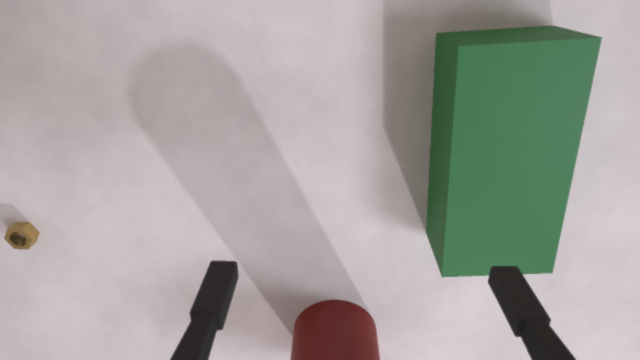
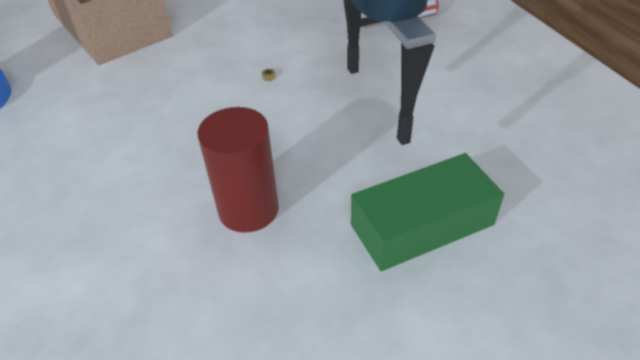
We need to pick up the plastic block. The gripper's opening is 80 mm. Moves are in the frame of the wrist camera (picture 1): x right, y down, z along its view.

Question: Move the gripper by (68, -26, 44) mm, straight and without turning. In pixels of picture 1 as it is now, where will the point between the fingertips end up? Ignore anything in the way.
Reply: (512, 188)

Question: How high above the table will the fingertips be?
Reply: 27 mm

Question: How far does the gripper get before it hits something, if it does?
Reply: All the way

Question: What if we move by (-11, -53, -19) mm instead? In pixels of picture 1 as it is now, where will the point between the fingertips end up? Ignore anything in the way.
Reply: (329, 96)

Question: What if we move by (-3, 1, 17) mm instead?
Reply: (349, 263)

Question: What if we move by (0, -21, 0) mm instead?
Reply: (362, 206)
